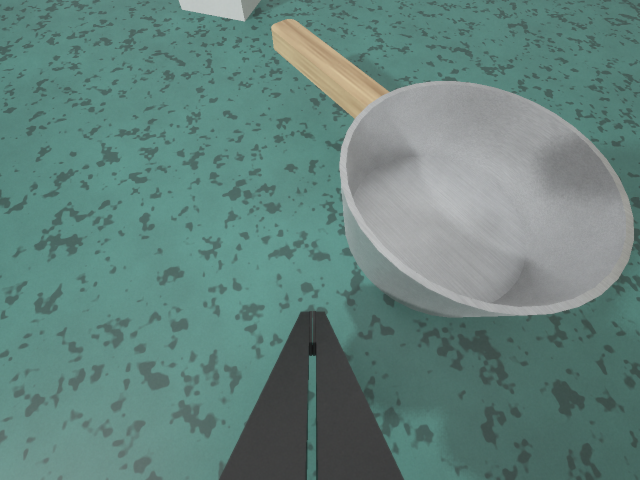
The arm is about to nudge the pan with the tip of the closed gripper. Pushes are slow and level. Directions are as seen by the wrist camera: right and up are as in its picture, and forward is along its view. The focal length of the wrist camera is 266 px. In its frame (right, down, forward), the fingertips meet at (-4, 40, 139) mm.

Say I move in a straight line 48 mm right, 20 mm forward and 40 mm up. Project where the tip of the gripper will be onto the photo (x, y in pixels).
(393, 240)

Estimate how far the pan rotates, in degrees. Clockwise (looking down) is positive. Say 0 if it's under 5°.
0

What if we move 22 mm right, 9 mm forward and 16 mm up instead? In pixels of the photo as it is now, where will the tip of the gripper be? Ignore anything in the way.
(352, 282)
